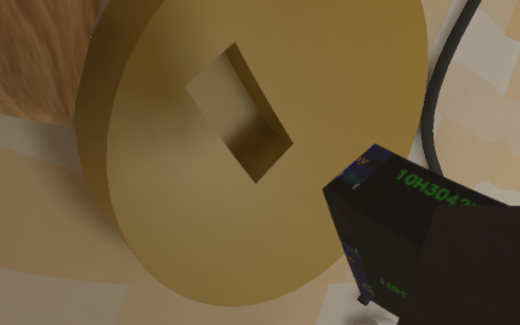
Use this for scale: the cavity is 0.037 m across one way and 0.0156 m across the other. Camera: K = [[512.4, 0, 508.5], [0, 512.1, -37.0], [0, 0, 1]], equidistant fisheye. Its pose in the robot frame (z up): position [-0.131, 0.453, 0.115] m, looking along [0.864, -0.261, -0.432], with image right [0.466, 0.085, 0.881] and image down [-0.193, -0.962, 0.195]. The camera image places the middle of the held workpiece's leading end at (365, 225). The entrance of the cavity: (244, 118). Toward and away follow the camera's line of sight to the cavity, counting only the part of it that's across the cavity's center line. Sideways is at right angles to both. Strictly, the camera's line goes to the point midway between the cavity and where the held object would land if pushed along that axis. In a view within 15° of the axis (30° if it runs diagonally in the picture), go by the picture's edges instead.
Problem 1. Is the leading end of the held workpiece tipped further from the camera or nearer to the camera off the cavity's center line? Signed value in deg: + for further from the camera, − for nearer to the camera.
0

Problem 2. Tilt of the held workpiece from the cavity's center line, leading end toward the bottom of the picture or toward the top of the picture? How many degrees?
Up, 1°

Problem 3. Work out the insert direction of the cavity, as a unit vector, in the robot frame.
[0.00, 0.00, -1.00]

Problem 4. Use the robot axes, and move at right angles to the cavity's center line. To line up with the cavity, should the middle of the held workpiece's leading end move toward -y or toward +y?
+y

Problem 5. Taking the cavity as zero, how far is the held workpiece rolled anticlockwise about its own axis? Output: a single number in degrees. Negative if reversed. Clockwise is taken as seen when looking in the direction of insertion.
-12

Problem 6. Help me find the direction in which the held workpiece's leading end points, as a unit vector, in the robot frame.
[0.01, 0.00, -1.00]

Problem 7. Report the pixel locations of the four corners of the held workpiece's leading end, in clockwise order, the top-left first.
(320, 188), (374, 142), (398, 251), (359, 293)

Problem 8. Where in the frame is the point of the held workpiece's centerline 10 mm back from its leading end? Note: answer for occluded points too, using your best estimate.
(405, 248)

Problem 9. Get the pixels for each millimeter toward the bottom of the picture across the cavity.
4.0

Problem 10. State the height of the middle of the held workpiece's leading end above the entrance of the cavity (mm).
40.6 mm

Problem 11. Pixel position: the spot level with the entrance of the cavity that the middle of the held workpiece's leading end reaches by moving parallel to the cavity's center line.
(242, 144)
